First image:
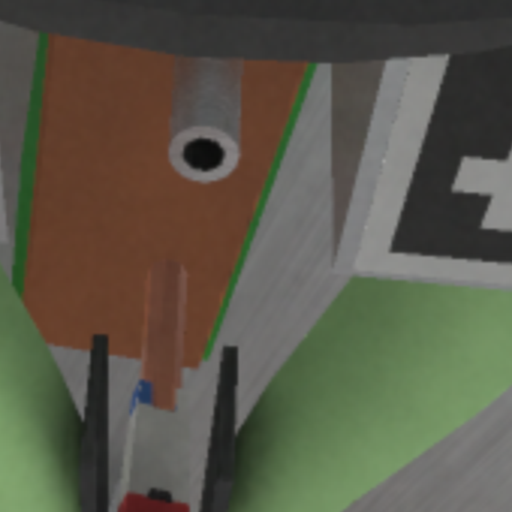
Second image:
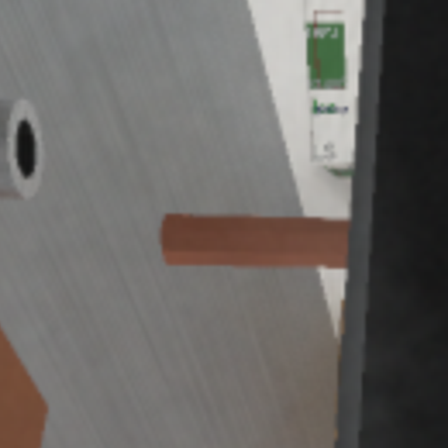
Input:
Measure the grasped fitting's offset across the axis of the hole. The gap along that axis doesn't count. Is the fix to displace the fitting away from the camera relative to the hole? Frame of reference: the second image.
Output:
No
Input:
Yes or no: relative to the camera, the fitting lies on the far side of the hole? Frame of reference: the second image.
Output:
Yes
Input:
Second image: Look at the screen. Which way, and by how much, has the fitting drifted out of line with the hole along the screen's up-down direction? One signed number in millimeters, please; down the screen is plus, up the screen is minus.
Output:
+6.7 mm
